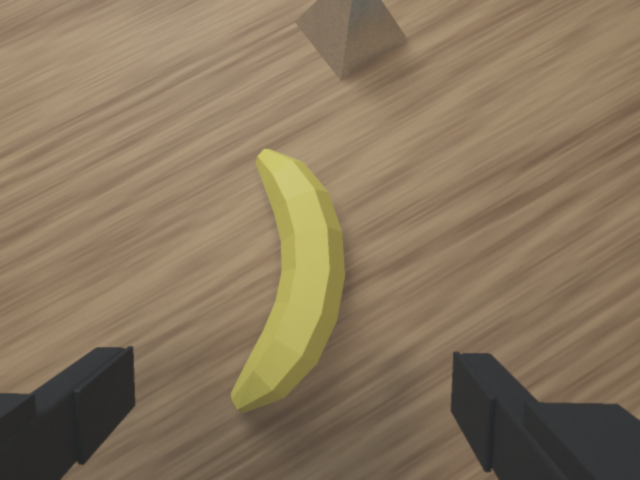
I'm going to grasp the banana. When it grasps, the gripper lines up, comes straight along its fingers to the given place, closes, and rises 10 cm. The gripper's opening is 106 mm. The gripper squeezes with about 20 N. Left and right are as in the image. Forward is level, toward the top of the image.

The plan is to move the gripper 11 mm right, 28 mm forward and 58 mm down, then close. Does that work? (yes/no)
yes
